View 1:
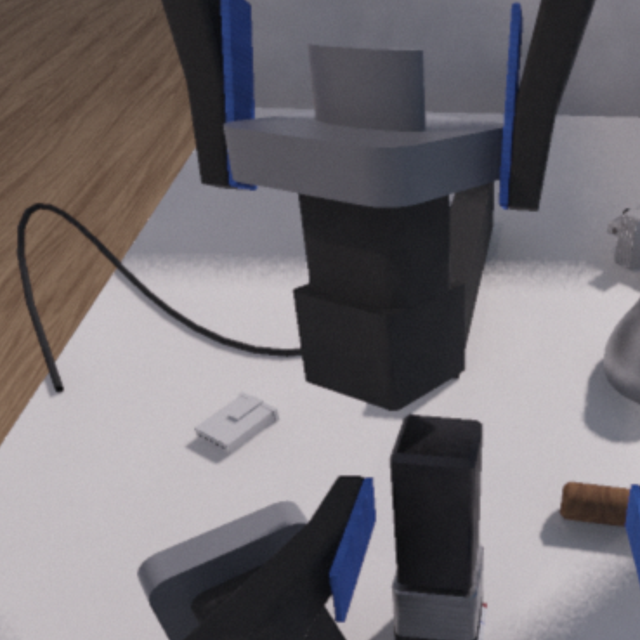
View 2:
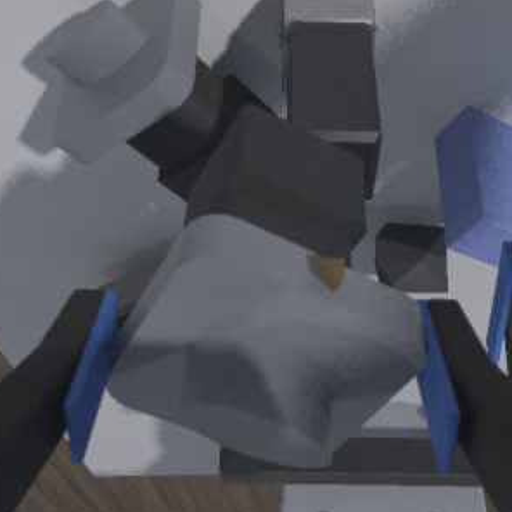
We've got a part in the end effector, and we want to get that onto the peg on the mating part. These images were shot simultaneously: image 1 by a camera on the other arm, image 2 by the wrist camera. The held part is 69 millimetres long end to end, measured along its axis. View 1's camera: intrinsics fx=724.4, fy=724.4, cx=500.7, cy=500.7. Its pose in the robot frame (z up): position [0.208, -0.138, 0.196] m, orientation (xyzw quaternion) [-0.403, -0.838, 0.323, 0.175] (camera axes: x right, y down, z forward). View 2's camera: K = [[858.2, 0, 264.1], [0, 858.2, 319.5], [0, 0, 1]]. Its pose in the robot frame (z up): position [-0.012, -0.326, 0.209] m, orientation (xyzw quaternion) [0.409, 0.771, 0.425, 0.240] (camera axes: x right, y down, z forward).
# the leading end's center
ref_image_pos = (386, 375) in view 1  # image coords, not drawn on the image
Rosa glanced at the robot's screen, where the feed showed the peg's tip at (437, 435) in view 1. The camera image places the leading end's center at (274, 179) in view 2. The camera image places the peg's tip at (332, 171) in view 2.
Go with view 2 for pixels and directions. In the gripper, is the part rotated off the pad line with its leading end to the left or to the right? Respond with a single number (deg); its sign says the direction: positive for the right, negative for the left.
2
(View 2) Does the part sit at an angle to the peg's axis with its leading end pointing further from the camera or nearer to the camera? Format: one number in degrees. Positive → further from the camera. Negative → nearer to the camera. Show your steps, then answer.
Leading end at (274, 179)
50 mm back along its center line: (262, 349)
If it were straight, that would be at (270, 363)
The difference has a component of 12.7 px nearer to the camera
At about 3.37 px/mm, that's 12.7 / 3.37 = 3.8 mm
Its rear end leans asin(3.8 / 50) = 4° that way, so its leading end points further from the camera
=> 4
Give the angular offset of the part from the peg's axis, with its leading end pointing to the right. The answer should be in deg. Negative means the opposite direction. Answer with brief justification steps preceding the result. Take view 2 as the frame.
Leading end at (274, 179)
50 mm back along its center line: (262, 349)
If it were straight, that would be at (270, 363)
The difference has a component of 6.7 px to the left
At about 5.55 px/mm, that's 6.7 / 5.55 = 1.2 mm
Its rear end leans asin(1.2 / 50) = 1° that way, so its leading end points to the right
=> 1
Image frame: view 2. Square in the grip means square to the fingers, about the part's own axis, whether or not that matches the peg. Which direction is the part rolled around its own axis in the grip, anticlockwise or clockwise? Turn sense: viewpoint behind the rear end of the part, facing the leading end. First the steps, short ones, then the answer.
Across its leading end, its midline runs from (214, 151) to (331, 206)
Square in the fingers, that would run from (207, 176) to (341, 182)
So it's rolled about 28° clockwise
=> Clockwise
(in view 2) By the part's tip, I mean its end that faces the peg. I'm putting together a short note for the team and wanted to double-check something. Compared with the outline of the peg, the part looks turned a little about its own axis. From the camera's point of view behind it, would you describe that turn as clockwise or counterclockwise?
Clockwise
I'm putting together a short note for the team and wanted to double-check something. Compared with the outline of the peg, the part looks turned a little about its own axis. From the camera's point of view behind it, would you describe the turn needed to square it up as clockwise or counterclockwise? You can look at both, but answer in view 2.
Counterclockwise
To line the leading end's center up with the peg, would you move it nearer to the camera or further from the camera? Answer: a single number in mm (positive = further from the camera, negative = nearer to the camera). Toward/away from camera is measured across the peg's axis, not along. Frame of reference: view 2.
8.1
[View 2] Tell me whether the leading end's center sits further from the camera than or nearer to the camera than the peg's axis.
Nearer
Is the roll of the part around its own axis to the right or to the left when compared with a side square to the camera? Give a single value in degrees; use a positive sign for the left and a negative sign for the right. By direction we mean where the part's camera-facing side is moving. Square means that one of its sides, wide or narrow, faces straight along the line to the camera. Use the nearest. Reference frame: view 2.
-26
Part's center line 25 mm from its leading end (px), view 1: (379, 274)
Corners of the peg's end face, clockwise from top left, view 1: (409, 413), (477, 419), (469, 459), (395, 452)
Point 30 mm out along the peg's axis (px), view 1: (436, 323)
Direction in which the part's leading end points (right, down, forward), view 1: [-0.02, 0.82, 0.57]
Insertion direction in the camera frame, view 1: [-0.05, 0.78, 0.63]
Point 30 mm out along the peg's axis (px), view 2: (337, 265)
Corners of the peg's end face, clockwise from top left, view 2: (296, 140), (375, 142), (366, 201), (293, 199)
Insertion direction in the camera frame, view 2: [0.02, -0.77, 0.64]
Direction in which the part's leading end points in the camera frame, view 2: [0.05, -0.72, 0.69]
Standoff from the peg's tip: 11.7 mm
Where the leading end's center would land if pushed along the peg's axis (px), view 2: (274, 145)
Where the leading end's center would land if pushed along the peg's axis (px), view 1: (389, 415)
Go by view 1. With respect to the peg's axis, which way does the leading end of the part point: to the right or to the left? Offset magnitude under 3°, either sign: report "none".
none
